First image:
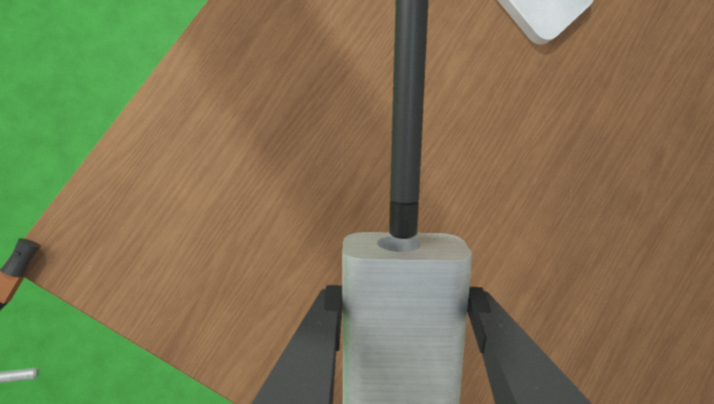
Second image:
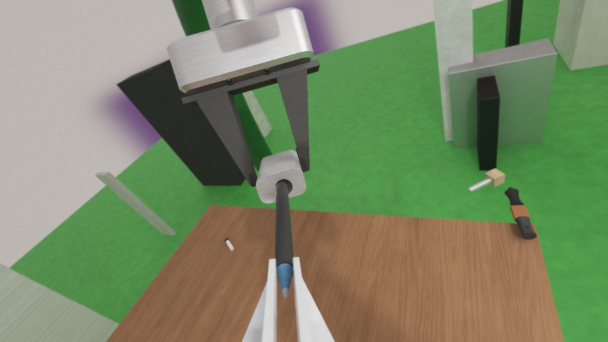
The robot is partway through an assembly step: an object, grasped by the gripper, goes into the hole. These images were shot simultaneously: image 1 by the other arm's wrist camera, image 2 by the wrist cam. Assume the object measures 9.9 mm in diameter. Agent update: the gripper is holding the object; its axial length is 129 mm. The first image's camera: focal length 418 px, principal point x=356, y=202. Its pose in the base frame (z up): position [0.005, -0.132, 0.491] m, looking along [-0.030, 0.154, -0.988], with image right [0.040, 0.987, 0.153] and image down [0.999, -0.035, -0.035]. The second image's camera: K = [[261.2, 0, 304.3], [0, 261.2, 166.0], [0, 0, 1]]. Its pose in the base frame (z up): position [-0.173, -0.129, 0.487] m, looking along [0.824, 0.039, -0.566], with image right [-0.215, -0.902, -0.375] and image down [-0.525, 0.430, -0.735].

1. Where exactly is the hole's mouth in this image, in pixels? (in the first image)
x=398, y=243

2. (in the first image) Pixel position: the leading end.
x=403, y=235

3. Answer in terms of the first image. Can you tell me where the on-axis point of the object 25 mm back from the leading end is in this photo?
x=405, y=163

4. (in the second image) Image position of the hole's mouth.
x=283, y=187

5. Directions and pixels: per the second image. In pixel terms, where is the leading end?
x=282, y=186

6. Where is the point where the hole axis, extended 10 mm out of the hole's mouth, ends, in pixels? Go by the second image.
x=284, y=191

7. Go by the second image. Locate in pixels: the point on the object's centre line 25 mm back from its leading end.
x=282, y=198

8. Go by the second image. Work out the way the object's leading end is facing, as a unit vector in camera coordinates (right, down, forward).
[-0.09, -0.28, 0.95]

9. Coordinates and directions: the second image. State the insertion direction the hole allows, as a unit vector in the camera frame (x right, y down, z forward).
[-0.09, -0.28, 0.95]

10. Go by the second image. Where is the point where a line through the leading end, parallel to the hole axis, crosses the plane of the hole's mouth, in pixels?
x=282, y=185

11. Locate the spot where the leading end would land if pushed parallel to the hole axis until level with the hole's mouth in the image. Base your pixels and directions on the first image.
x=402, y=245

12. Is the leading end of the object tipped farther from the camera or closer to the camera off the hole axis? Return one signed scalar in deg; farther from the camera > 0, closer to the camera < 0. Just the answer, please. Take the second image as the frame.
0

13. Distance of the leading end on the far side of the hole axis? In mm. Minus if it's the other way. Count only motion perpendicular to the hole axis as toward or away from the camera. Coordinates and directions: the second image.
-2.1

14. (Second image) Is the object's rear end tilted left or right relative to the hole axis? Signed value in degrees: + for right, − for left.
0

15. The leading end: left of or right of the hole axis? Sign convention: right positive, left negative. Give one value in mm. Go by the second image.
-1.6

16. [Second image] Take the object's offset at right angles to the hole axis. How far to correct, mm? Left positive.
-1.6 mm
